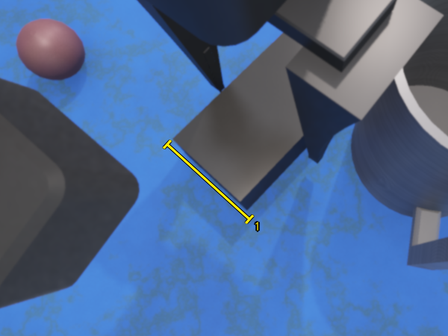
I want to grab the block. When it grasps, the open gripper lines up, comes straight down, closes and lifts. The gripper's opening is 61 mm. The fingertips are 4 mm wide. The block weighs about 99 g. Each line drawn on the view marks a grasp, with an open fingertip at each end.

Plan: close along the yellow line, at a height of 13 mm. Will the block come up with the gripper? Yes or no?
No
